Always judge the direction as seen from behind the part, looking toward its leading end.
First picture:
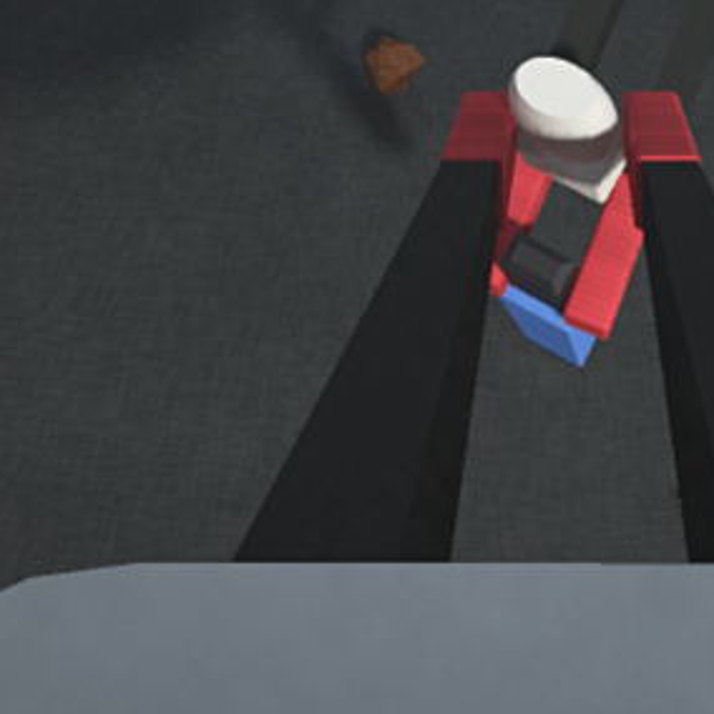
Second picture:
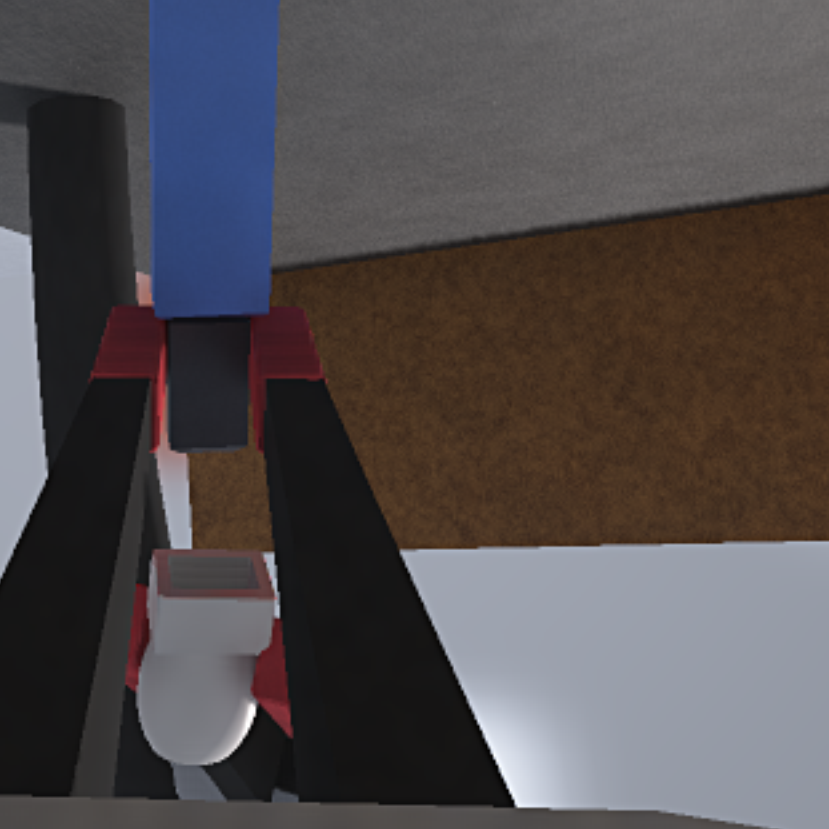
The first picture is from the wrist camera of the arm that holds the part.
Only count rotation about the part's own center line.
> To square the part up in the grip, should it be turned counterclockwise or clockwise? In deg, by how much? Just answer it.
30 deg counterclockwise

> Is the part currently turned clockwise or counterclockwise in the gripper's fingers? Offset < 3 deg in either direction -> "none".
Clockwise
